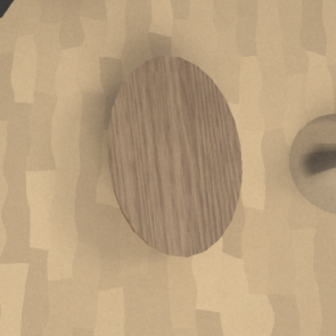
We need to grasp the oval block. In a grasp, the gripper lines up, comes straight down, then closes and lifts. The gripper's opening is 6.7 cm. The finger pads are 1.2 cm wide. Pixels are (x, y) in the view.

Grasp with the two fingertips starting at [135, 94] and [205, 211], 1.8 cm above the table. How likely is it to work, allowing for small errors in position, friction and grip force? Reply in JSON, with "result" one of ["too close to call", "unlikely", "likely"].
{"result": "unlikely"}
